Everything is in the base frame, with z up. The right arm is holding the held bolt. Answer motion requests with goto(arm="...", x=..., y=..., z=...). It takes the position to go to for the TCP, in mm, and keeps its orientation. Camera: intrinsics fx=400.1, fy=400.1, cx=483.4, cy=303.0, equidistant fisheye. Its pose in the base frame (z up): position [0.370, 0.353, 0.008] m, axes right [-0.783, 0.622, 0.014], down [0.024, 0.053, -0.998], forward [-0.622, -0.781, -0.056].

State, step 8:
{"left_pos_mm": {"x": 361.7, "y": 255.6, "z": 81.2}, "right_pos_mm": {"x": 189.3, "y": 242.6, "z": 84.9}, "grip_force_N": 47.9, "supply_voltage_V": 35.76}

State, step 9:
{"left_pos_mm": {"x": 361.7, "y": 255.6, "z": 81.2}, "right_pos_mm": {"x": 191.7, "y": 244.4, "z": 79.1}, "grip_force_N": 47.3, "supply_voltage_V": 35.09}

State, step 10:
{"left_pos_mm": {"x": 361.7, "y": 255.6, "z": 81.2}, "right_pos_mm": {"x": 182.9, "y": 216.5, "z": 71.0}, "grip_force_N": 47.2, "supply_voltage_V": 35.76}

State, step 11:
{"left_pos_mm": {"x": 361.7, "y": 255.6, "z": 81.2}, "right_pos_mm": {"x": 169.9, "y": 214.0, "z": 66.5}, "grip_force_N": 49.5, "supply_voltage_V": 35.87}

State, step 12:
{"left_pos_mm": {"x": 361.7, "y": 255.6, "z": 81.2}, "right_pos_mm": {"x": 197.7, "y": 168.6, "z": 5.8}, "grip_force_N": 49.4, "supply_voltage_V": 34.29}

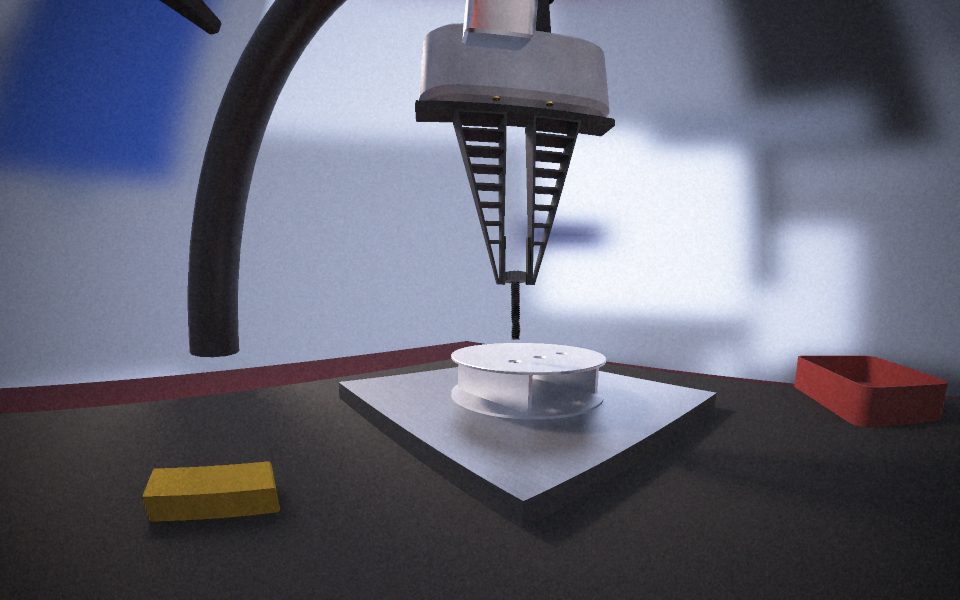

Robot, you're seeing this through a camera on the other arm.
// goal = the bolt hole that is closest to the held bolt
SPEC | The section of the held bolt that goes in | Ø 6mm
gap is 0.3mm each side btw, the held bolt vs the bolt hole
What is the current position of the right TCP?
{"x": 197.7, "y": 168.6, "z": 5.8}
